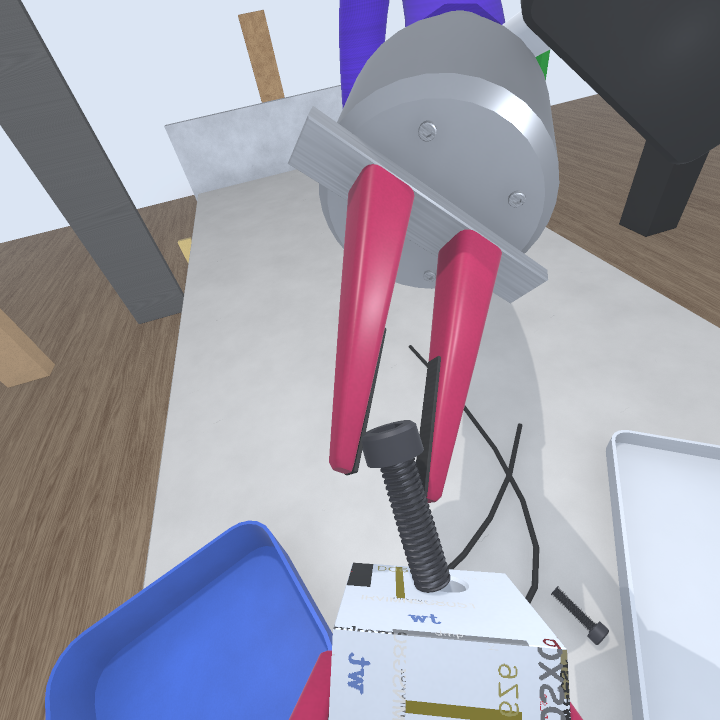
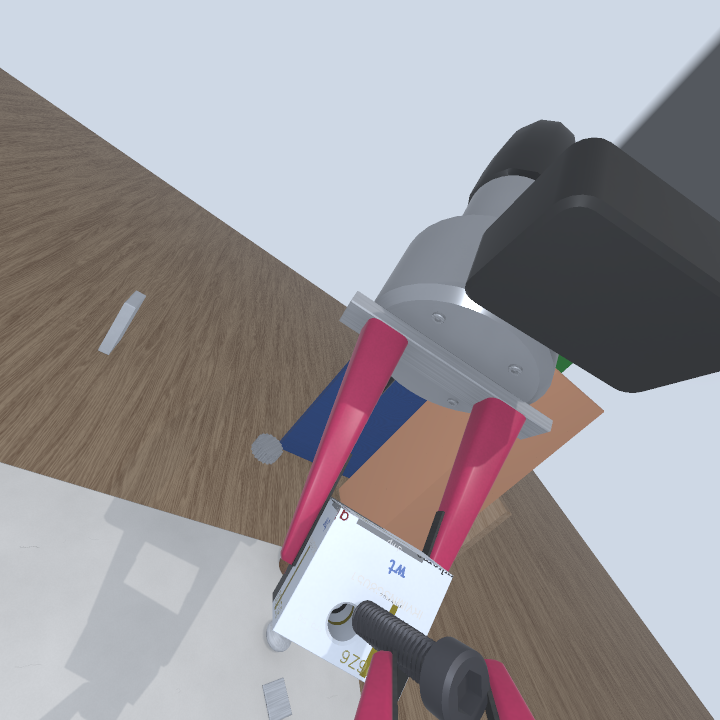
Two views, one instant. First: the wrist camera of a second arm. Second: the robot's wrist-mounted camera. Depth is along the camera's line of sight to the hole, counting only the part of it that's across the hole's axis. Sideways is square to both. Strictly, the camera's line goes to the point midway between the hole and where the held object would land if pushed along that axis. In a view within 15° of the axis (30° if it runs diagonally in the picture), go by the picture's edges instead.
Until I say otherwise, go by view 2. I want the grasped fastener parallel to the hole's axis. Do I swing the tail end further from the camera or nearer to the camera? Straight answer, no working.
nearer
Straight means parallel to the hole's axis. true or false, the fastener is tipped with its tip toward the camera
true
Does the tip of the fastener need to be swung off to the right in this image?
Yes.
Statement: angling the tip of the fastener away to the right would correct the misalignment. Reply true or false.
true
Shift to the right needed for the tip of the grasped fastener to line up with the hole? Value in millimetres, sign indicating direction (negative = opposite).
-4.9
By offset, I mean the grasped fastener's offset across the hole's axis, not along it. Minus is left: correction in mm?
-4.9 mm
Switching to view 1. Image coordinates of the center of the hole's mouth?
x=445, y=583
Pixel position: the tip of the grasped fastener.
x=432, y=581
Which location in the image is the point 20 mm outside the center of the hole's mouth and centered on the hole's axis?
x=445, y=486
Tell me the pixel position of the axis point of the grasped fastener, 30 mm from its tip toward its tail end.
x=390, y=442
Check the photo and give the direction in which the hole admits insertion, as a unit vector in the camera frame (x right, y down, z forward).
[-0.04, 0.98, -0.19]
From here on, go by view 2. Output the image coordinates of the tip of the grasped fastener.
x=364, y=617
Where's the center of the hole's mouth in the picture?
x=344, y=623
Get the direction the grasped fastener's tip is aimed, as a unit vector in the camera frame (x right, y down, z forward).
[-0.55, 0.15, 0.82]
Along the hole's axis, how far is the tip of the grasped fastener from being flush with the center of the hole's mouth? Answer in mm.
1.4 mm
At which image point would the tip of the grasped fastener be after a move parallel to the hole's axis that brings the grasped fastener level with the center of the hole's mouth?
x=363, y=614
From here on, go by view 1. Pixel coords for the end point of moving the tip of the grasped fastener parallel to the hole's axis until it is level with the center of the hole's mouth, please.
x=432, y=589
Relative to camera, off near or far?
Near
